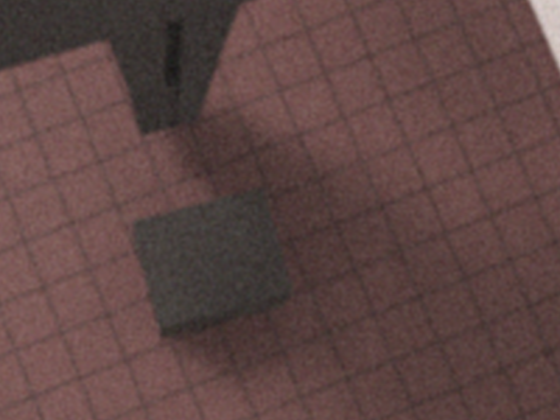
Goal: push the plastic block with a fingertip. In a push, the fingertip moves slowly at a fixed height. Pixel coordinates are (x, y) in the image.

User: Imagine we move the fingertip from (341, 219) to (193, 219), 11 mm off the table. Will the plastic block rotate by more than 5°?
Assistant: Yes.
